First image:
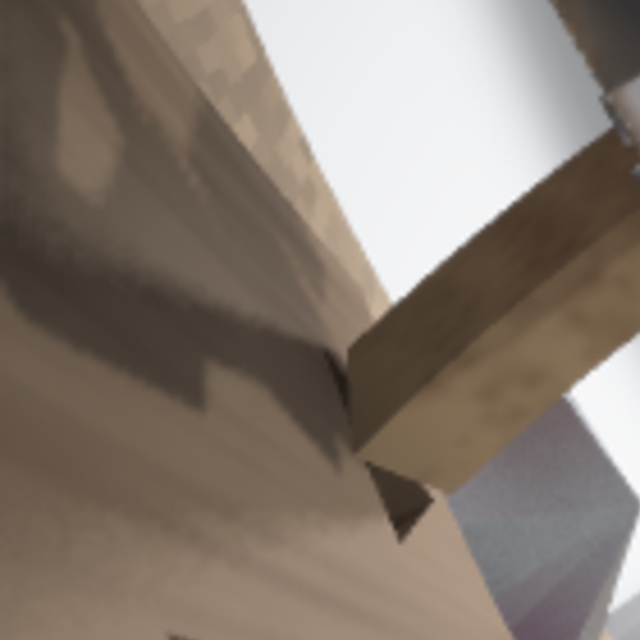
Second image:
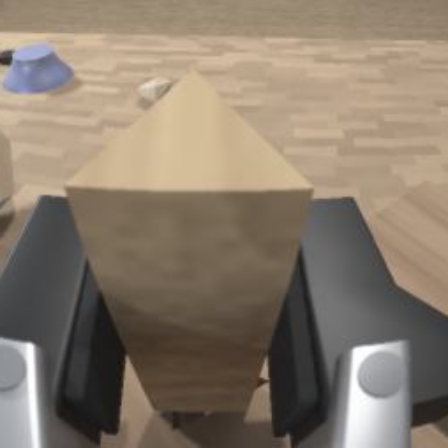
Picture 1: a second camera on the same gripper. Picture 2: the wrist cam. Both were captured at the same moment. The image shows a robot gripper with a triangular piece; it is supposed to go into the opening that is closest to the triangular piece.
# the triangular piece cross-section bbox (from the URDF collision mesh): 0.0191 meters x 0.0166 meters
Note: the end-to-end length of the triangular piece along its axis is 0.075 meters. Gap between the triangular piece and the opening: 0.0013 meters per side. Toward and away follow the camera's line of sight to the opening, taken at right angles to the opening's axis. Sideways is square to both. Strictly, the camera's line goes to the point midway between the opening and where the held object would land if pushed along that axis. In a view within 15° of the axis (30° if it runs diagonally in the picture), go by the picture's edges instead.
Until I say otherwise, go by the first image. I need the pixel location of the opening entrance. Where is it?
[384, 461]
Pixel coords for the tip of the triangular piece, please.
[384, 433]
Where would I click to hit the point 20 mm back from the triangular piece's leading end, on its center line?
[541, 292]
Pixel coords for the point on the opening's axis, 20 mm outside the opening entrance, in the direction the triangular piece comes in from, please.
[553, 340]
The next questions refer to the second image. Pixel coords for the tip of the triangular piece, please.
[200, 388]
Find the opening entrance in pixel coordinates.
[206, 383]
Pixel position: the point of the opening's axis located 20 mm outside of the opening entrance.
[202, 341]
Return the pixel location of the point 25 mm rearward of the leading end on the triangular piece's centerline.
[198, 351]
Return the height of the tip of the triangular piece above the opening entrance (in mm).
1.3 mm
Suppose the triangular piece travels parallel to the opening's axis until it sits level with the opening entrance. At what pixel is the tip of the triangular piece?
[200, 391]
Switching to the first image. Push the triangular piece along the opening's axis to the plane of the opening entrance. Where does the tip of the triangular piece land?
[374, 441]
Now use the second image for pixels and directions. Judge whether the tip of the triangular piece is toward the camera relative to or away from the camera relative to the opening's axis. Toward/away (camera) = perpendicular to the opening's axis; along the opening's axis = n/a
toward
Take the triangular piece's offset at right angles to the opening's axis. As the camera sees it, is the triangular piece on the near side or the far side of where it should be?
the near side
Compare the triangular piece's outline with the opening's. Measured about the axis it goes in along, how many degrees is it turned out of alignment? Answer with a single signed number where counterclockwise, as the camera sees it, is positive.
-30 degrees
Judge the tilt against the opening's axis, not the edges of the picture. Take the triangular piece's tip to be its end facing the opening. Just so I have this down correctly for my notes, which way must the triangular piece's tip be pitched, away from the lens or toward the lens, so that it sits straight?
Toward
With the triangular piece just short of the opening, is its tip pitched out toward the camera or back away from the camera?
Back away from the camera
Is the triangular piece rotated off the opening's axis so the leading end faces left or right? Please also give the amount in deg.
left, 1°
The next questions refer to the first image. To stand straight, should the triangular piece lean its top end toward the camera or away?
away
